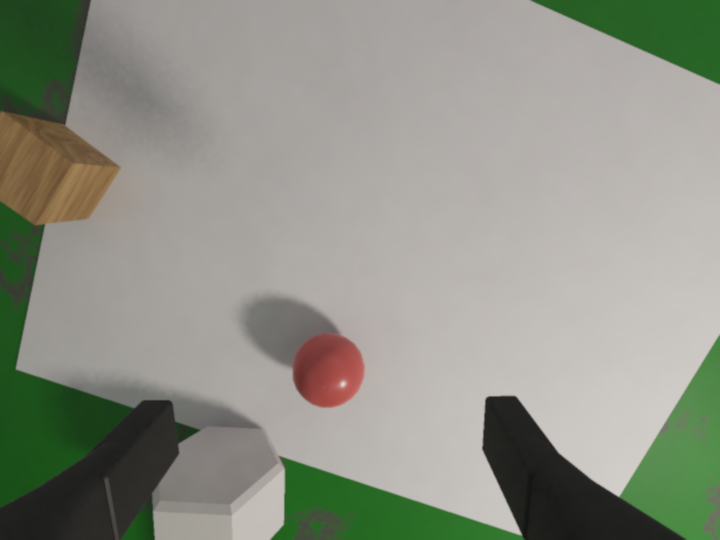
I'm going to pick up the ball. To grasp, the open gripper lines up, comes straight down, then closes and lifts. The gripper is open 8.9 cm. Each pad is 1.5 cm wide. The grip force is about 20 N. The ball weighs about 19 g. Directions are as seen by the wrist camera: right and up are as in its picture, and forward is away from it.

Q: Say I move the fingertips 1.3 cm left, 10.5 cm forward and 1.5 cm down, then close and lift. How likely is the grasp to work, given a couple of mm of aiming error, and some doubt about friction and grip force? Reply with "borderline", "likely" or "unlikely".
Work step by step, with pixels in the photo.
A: Open fingertips: [242, 376] and [399, 374]
Their height above the table: 1.1 cm
Way in: clear.
The fingers overlap it by 2.8 cm from their tips.
Width at the pads: 3.9 cm
Once gripped, the pads press on it head-on.
Weight: about 19 g
Center of mass: [328, 369], 0.8 cm horizontally from the middle of where it's gripped
The pads can hold that.
Answer: likely

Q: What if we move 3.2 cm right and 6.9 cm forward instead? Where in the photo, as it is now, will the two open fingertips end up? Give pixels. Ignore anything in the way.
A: [314, 367] and [503, 364]

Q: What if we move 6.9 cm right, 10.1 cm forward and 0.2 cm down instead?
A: [387, 355] and [547, 353]
